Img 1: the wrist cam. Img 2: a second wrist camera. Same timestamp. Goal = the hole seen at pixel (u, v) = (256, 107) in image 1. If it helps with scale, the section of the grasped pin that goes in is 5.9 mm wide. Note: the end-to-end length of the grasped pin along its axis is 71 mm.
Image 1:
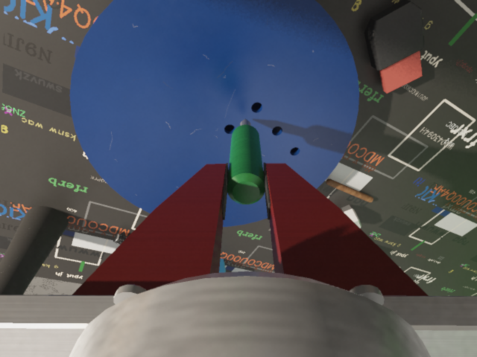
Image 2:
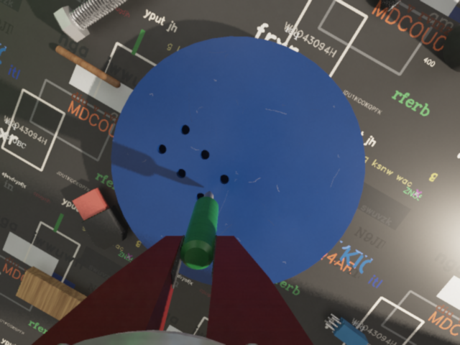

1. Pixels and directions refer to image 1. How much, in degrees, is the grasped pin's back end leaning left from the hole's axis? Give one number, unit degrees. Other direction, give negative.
4
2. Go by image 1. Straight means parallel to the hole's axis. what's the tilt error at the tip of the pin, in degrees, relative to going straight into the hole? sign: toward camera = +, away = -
-8°
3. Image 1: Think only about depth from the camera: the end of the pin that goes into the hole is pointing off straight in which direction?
Away from the camera
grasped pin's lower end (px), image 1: (245, 119)
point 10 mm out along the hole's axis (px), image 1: (259, 115)
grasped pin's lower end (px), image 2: (209, 191)
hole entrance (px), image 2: (200, 197)
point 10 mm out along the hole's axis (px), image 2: (197, 201)
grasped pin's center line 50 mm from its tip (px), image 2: (202, 230)
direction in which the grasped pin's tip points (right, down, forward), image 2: [0.00, -0.30, 0.96]
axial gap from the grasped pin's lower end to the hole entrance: 3.1 mm
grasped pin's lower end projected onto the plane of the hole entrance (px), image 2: (210, 190)
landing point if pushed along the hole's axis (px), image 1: (244, 116)
